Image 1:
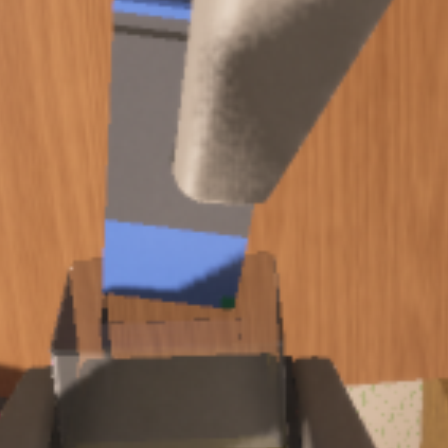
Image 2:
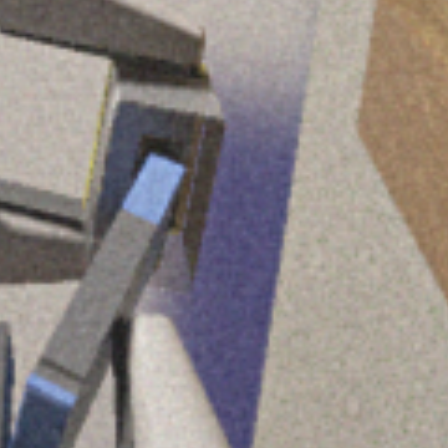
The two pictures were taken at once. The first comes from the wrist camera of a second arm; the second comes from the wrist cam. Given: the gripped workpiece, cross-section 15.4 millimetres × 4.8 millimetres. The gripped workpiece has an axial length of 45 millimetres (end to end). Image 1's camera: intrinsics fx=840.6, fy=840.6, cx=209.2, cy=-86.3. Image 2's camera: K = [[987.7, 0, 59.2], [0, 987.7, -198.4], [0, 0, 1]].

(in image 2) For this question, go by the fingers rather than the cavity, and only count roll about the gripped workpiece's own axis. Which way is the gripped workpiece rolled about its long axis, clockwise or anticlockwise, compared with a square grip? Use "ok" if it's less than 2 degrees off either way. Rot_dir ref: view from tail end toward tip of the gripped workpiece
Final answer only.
clockwise
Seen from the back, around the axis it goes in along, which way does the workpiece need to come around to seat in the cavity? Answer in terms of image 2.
Counterclockwise
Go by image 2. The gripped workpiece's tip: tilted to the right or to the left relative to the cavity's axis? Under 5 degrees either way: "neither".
right
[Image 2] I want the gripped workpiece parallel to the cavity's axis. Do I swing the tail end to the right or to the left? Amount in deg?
19.6 degrees right
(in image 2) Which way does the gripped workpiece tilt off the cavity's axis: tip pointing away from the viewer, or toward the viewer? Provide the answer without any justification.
toward
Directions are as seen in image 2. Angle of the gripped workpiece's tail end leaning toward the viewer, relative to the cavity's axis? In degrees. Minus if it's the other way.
-2.1
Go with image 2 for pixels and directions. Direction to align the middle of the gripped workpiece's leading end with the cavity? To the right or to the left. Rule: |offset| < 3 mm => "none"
none
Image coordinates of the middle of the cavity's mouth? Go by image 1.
[169, 298]
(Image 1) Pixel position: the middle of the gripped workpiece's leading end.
[170, 284]
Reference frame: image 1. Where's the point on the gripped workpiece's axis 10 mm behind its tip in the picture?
[176, 233]
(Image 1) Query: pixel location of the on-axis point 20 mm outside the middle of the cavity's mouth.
[158, 150]
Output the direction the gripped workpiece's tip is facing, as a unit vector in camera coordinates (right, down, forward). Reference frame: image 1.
[-0.09, 0.82, 0.56]
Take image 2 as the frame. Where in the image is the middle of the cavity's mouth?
[154, 198]
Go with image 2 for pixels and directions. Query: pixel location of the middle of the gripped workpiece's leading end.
[154, 206]
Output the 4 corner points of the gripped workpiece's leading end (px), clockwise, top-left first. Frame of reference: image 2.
[152, 152], [185, 166], [157, 259], [125, 245]
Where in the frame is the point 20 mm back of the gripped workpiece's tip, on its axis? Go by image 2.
[110, 296]
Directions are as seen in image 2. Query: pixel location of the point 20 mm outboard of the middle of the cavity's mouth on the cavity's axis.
[165, 279]
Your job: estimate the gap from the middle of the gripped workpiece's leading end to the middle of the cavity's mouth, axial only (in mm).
2
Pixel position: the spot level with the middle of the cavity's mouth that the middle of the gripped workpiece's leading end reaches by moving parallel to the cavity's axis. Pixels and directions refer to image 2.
[154, 199]
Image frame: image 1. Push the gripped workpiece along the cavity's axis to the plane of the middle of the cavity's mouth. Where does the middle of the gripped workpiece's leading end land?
[171, 298]
